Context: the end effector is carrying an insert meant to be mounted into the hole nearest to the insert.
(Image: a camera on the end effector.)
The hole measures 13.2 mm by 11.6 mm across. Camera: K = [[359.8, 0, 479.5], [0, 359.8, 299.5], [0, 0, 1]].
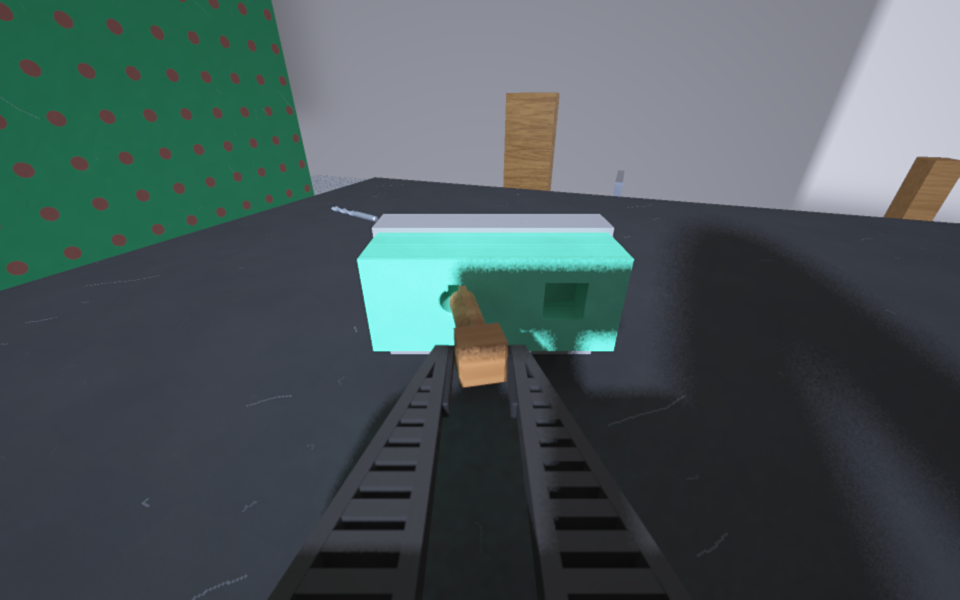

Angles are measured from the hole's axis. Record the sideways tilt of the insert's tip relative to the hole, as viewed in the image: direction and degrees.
Left, 11°
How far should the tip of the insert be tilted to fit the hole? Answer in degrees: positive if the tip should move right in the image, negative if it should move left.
+11°
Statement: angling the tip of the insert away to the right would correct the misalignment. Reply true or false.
true
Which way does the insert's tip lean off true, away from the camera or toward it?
Away
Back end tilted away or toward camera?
toward
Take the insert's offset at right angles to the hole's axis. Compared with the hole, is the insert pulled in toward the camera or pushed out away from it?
Pulled in
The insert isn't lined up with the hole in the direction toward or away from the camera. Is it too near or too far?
Too near
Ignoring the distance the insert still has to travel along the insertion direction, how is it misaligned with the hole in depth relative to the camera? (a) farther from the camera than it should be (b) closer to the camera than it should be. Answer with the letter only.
b
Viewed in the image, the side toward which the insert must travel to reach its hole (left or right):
Left
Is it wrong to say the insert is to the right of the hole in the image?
No
